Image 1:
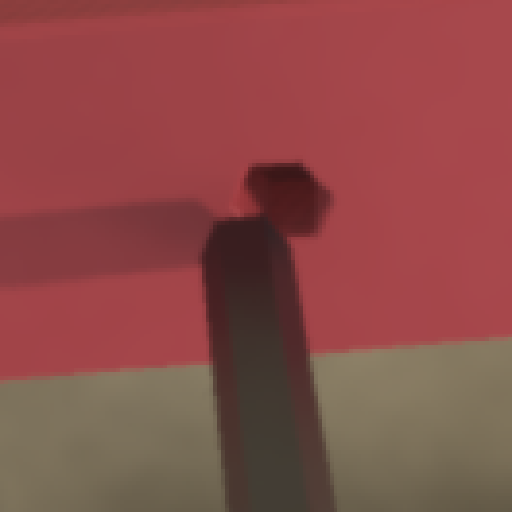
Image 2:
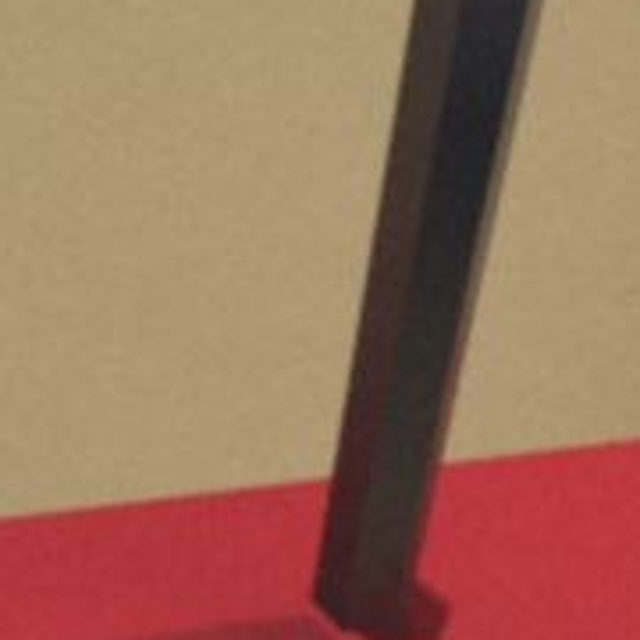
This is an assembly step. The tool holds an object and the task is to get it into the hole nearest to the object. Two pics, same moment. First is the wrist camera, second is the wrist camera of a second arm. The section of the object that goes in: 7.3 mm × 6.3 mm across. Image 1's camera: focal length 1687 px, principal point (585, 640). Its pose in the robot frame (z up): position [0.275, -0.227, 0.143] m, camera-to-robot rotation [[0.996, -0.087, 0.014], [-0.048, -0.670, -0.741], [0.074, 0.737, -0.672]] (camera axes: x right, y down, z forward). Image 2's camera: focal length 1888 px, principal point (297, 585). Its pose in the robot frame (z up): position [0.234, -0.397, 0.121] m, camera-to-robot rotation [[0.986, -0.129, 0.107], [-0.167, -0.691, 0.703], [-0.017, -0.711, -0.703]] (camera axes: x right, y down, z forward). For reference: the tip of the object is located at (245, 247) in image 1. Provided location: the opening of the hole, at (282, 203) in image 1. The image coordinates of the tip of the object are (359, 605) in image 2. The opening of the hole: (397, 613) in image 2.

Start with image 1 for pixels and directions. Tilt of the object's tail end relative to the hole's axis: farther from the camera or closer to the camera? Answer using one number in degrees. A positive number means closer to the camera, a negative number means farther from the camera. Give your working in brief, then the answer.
Leading end at (245, 247)
30 mm back along its center line: (279, 491)
If it were straight, that would be at (218, 503)
The difference has a component of 14.8 px closer to the camera
At about 10.74 px/mm, that's 14.8 / 10.74 = 1.4 mm
Its tail end leans asin(1.4 / 30) = 3° that way, so its leading end points farther from the camera
Answer: 3
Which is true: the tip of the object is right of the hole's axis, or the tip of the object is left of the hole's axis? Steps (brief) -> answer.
Leading end at (245, 247), hole at (282, 203)
Gap along the axis ≈ 3.1 mm
Pushed straight in, it lands at (247, 225)
Its miss has a component of 32.3 px left
Scale that way ≈ 12.62 px/mm
Offset = 32.3 / 12.62 = 2.6 mm
Answer: left
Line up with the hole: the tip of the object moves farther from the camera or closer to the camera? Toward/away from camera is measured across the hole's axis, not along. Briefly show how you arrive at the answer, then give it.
Image 1: leading end at (245, 247), hole at (282, 203)
Image 2: leading end at (359, 605), hole at (397, 613)
Let g be the gap along the axis, d the offset away from image 1's camera, and s the offset to the right in image 1
s ≈ -2.6 mm
In image 1 it looks 3.8 mm out along the axis: 0.55 g + 0.84 d + 0.01 s = 3.8
In image 2 it looks 0.5 mm out along the axis: 0.7 g - 0.71 d - 0.03 s = 0.5
Solving: g = 3.1 mm, d = 2.5 mm
Answer: closer
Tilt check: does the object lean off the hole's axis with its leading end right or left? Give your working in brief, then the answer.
Leading end at (245, 247)
30 mm back along its center line: (279, 491)
If it were straight, that would be at (218, 503)
The difference has a component of 59.7 px right
At about 14.95 px/mm, that's 59.7 / 14.95 = 4.0 mm
Its tail end leans asin(4.0 / 30) = 8° that way, so its leading end points left
Answer: left
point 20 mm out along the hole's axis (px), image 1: (269, 358)
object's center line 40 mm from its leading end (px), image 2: (460, 93)
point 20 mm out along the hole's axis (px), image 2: (403, 397)
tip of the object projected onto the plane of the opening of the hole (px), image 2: (359, 636)
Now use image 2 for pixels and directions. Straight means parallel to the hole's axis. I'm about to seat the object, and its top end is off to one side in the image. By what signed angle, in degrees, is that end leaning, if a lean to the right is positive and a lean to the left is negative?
8°
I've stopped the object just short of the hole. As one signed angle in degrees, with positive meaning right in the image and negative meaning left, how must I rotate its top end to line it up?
-8°
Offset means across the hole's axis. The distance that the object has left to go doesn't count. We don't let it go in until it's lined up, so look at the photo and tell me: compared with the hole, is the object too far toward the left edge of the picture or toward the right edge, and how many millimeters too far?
Toward the left edge, 2.7 mm
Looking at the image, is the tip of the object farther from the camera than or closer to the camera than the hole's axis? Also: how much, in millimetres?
closer, 2.4 mm
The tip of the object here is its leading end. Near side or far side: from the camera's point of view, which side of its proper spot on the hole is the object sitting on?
Near side
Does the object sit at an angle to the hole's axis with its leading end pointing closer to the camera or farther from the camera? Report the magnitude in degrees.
closer, 2°
